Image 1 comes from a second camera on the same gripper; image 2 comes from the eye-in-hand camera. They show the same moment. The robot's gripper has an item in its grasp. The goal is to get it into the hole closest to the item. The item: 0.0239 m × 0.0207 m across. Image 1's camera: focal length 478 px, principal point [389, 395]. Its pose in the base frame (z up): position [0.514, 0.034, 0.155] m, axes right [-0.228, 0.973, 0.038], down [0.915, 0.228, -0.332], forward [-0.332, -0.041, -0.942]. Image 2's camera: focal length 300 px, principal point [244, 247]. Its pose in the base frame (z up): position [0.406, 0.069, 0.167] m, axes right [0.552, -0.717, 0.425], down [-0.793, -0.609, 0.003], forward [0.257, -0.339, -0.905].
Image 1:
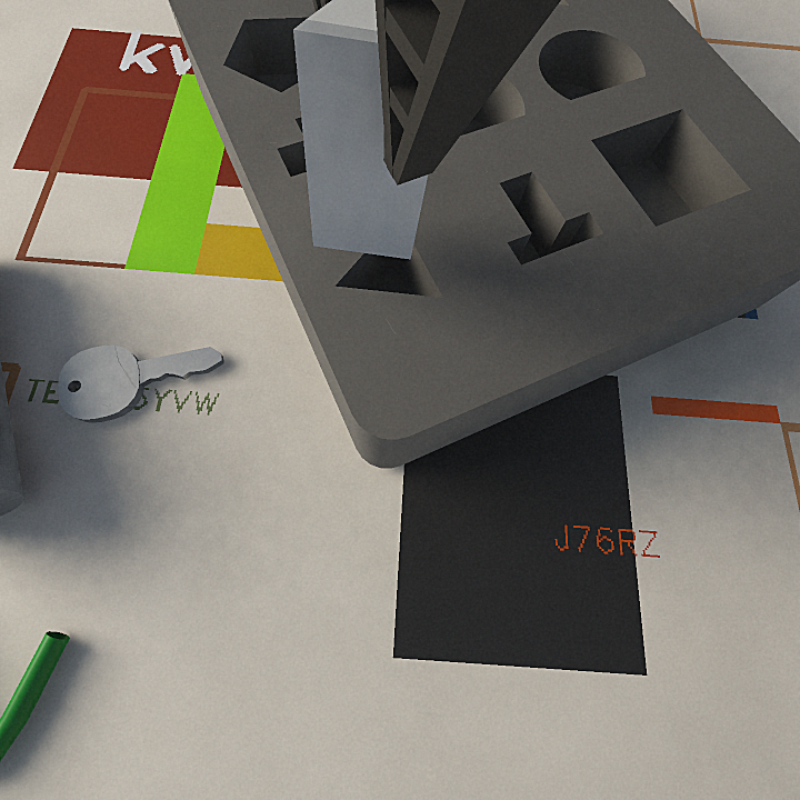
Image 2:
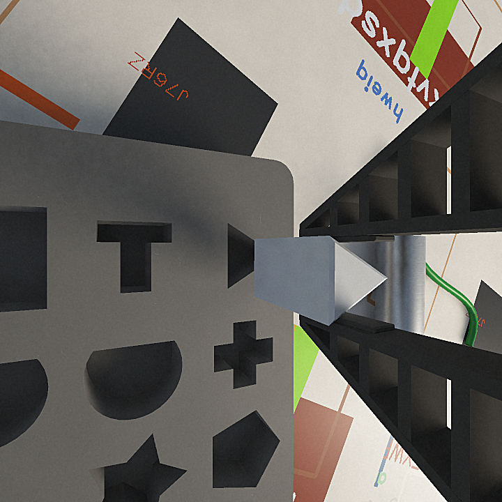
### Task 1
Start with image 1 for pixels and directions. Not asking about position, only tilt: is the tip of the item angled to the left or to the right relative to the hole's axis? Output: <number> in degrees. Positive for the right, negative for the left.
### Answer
-2.8

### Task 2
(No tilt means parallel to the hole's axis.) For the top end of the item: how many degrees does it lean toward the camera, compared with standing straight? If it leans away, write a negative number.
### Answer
-1.8°

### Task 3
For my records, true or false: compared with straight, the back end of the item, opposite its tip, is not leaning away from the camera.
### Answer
False

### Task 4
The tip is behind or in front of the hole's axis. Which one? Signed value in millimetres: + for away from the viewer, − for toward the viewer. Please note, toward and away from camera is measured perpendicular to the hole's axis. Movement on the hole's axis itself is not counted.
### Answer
1.7

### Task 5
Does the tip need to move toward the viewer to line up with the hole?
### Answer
yes
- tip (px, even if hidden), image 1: [365, 233]
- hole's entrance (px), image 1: [392, 265]
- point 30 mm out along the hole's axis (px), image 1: [398, 182]
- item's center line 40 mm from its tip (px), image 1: [374, 77]
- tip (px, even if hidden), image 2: [268, 267]
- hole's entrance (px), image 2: [244, 255]
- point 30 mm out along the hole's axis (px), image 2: [280, 257]
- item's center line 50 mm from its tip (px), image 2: [349, 279]
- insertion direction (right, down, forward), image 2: [-0.43, 0.00, 0.91]
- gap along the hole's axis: 10.9 mm
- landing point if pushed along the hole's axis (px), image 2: [256, 265]
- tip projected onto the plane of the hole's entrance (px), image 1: [365, 258]
